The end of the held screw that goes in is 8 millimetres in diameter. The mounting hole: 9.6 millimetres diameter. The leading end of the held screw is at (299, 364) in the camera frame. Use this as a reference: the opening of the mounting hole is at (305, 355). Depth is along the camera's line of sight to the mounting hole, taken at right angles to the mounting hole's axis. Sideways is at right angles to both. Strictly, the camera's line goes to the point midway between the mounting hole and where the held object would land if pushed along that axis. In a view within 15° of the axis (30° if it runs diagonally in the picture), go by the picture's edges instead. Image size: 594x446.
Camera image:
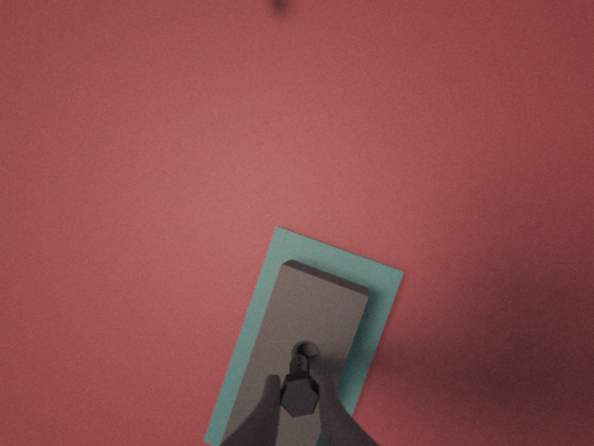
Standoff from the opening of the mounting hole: 8.7 mm
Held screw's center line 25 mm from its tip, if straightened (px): (286, 391)
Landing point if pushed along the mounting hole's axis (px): (303, 356)
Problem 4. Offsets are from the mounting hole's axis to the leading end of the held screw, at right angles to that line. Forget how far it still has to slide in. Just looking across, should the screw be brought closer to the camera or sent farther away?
closer
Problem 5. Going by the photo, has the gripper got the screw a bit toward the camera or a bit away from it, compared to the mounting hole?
A bit away from the camera, 1.0 mm.
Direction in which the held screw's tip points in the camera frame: [0.01, -0.07, 1.00]
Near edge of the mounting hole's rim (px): (310, 345)
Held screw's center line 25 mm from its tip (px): (299, 397)
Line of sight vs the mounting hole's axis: 21.3°
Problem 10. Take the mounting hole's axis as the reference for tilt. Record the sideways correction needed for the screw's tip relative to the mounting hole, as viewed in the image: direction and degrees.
Right, 11.1°
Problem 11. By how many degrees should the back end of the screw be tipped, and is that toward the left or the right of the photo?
11.1°, toward the left.
